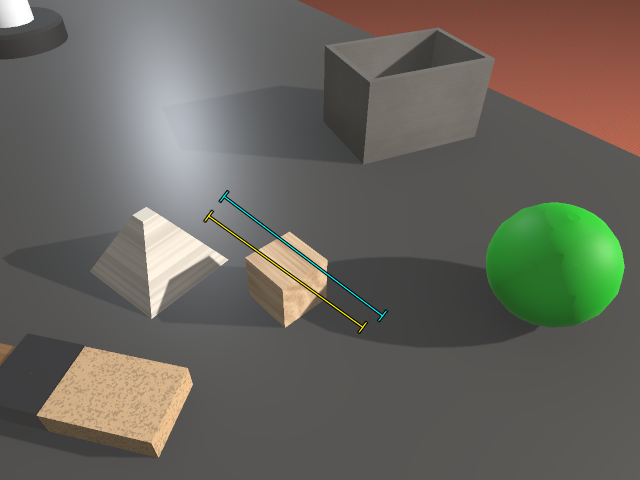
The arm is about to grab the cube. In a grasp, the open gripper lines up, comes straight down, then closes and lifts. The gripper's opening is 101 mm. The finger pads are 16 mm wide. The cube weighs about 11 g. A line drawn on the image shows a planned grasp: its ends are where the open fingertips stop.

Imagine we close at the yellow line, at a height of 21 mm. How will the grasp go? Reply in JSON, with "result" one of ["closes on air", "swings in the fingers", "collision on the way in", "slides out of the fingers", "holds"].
{"result": "holds"}
